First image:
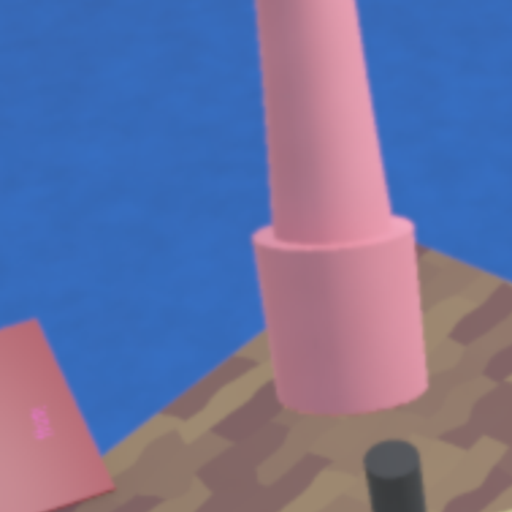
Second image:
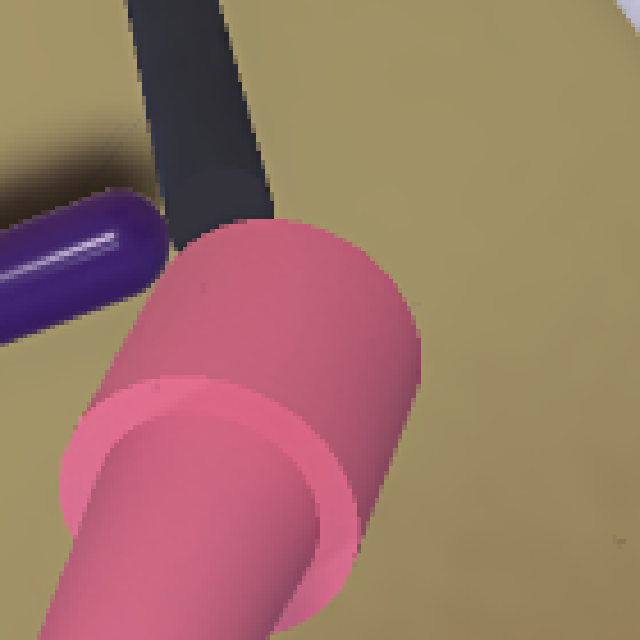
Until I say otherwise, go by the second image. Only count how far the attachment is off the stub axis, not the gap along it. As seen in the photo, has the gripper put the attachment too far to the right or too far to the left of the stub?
It has put it too far to the right.

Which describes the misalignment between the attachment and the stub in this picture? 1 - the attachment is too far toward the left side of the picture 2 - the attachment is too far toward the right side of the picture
2

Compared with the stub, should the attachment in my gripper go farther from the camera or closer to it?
It should go closer to the camera.

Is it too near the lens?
No

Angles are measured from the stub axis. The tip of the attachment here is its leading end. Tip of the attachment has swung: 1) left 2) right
2

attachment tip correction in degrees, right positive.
-21

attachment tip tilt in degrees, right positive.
21
